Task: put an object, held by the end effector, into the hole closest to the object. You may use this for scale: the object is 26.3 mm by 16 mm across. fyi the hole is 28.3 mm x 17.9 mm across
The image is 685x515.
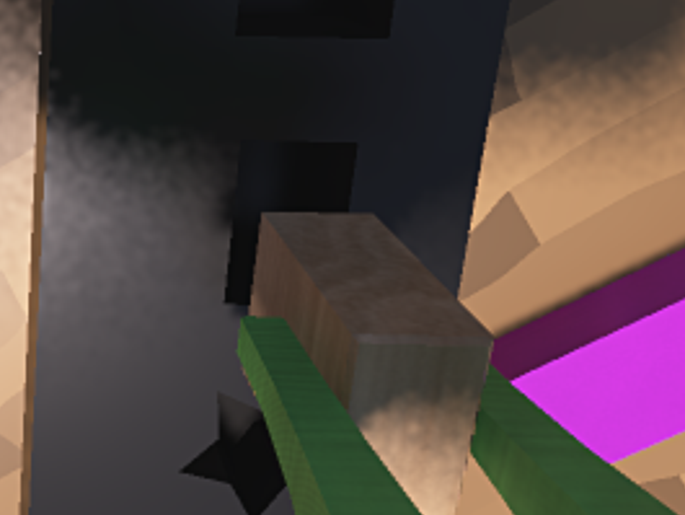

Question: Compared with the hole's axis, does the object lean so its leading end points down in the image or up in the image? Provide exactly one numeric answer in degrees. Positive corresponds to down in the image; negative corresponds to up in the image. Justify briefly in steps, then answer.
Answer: Leading end at (303, 291)
30 mm back along its center line: (386, 409)
If it were straight, that would be at (378, 400)
The difference has a component of 9.2 px down in the image
At about 7.34 px/mm, that's 9.2 / 7.34 = 1.3 mm
Its rear end leans asin(1.3 / 30) = 2° that way, so its leading end points up in the image
=> -2
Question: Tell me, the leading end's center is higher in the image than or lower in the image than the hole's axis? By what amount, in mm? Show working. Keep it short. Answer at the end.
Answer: Leading end at (303, 291), hole at (289, 225)
Gap along the axis ≈ 11.6 mm
Pushed straight in, it lands at (282, 259)
Its miss has a component of 34.0 px down in the image
Scale that way ≈ 5.81 px/mm
Offset = 34.0 / 5.81 = 5.9 mm
=> Lower, 5.9 mm
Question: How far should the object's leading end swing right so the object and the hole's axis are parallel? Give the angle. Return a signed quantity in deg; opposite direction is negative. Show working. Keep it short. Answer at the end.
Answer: Leading end at (303, 291)
30 mm back along its center line: (386, 409)
If it were straight, that would be at (378, 400)
The difference has a component of 9.2 px right
At about 8.48 px/mm, that's 9.2 / 8.48 = 1.1 mm
Its rear end leans asin(1.1 / 30) = 2° that way, so its leading end points left
=> 2
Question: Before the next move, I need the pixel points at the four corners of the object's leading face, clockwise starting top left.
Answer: (264, 214), (365, 216), (341, 364), (246, 362)
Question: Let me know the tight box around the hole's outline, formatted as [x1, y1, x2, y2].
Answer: [223, 139, 358, 308]
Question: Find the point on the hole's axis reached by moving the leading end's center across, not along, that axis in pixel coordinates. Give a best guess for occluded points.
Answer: (311, 255)
